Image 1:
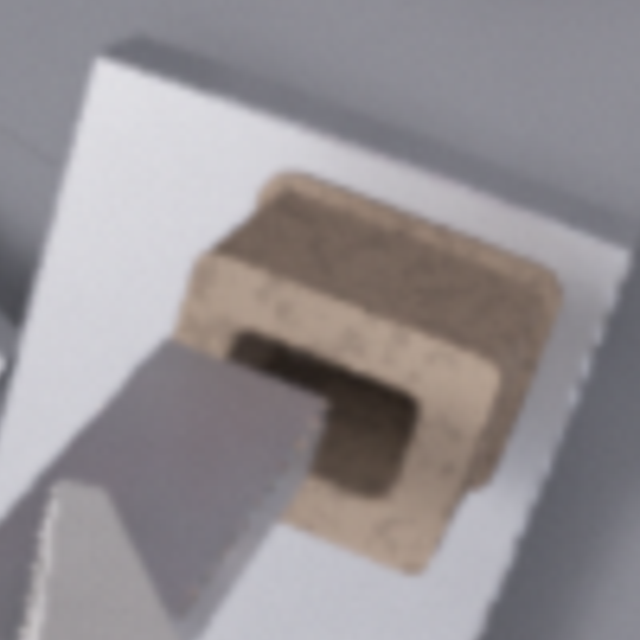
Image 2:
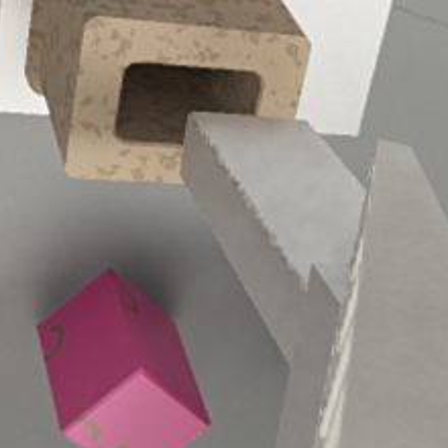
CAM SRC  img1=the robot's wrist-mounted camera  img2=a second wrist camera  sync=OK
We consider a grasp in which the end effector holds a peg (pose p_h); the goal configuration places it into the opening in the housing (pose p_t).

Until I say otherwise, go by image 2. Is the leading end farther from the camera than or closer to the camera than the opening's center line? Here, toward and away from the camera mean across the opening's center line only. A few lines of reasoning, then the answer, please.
Image 2: leading end at [244, 148], opening at [189, 107]
Image 1: leading end at [232, 411], opening at [312, 416]
Let g be the gap along the axis, d the offset away from image 2's camera, and s the offset to the right in image 2
s ≈ 4.9 mm
In image 2 it looks 9.1 mm out along the axis: 0.5 g + 0.87 d - 0.02 s = 9.1
In image 1 it looks 4.8 mm out along the axis: 0.41 g - 0.56 d + 0.71 s = 4.8
Solving: g = 9.9 mm, d = 4.9 mm
So: Farther
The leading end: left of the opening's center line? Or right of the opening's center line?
Right
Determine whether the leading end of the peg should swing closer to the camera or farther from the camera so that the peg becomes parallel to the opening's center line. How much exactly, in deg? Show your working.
Leading end at [244, 148]
30 mm back along its center line: [303, 233]
If it were straight, that would be at [298, 254]
The difference has a component of 16.6 px closer to the camera
At about 5.9 px/mm, that's 16.6 / 5.9 = 2.8 mm
Its rear end leans asin(2.8 / 30) = 5° that way, so its leading end points farther from the camera
So: Closer, 5°
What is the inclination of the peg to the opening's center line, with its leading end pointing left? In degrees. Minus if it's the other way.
4
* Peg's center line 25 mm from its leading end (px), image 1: [146, 521]
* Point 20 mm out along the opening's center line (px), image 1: [260, 480]
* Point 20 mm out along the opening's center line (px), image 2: [219, 170]
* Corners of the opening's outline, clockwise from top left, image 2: [125, 61], [264, 73], [248, 149], [113, 141]
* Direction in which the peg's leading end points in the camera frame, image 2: [-0.35, -0.47, 0.81]
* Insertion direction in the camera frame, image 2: [-0.32, -0.56, 0.76]
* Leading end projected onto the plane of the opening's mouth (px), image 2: [229, 118]
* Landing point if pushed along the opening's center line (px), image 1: [259, 382]
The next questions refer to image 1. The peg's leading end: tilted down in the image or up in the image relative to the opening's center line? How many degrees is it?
Up, 6°
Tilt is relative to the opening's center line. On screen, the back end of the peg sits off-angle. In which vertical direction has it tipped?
Down
